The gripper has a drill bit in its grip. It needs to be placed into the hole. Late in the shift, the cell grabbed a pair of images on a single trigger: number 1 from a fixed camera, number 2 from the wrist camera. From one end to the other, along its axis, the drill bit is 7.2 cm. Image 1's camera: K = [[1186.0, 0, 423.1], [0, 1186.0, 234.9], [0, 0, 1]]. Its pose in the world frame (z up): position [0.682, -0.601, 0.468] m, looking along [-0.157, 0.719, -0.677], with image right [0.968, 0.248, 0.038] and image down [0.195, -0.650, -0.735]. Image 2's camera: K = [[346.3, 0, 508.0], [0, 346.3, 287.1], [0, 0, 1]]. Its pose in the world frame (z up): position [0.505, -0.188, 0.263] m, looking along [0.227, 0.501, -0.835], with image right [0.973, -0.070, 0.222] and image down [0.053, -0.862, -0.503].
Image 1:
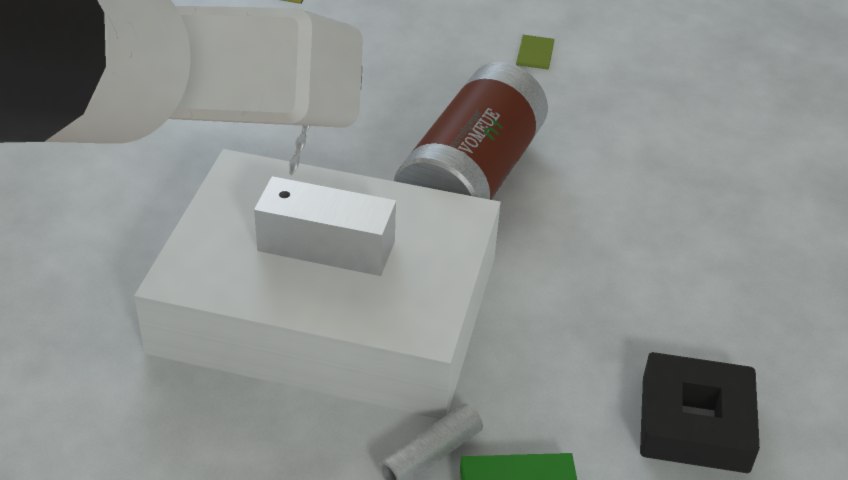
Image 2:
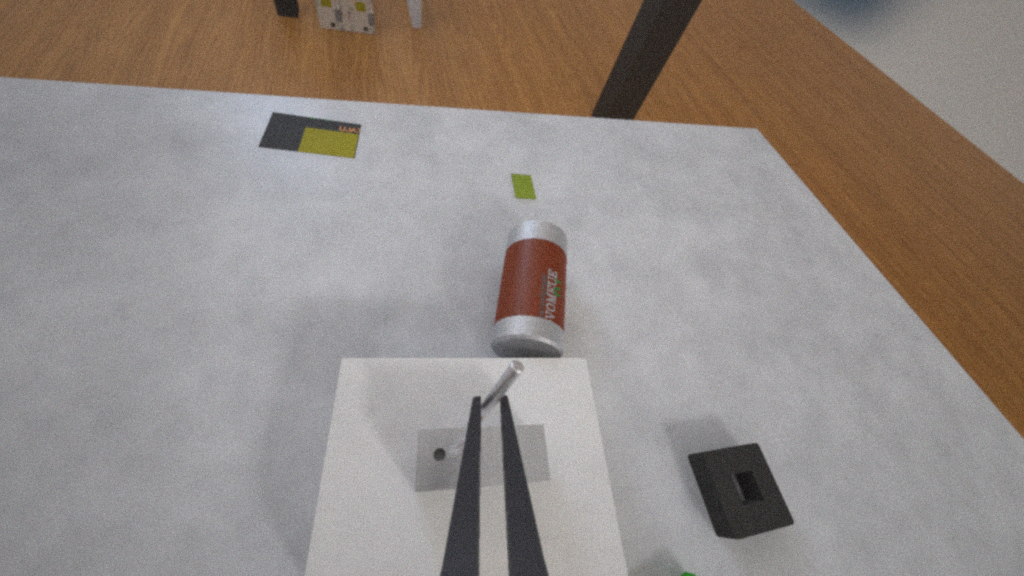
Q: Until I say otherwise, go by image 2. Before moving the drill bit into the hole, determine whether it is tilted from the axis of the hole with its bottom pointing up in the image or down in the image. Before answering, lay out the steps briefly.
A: Bottom at (451, 452)
50 mm back along its center line: (493, 398)
If it were straight, that would be at (464, 436)
The difference has a component of 41.0 px up in the image
At about 2.99 px/mm, that's 41.0 / 2.99 = 13.7 mm
Its back end leans asin(13.7 / 50) = 16° that way, so its bottom points down in the image
Answer: Down
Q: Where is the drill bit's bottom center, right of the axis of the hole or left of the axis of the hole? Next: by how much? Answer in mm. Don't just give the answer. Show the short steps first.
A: Bottom at (451, 452), hole at (439, 454)
Gap along the axis ≈ 16.1 mm
Pushed straight in, it lands at (448, 455)
Its miss has a component of 9.4 px right
Scale that way ≈ 2.05 px/mm
Offset = 9.4 / 2.05 = 4.6 mm
Answer: 4.6 mm right
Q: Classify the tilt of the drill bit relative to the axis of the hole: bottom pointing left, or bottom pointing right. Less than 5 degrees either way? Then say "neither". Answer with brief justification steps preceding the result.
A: Bottom at (451, 452)
50 mm back along its center line: (493, 398)
If it were straight, that would be at (464, 436)
The difference has a component of 28.4 px right
At about 2.83 px/mm, that's 28.4 / 2.83 = 10.0 mm
Its back end leans asin(10.0 / 50) = 12° that way, so its bottom points left
Answer: Left
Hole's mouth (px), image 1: (284, 194)
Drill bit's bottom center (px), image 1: (291, 172)
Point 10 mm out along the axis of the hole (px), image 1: (283, 179)
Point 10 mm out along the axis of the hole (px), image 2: (440, 452)
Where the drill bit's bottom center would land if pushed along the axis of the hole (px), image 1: (292, 197)
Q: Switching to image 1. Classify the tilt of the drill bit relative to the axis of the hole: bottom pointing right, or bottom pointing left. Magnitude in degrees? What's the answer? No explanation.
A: 17 degrees left
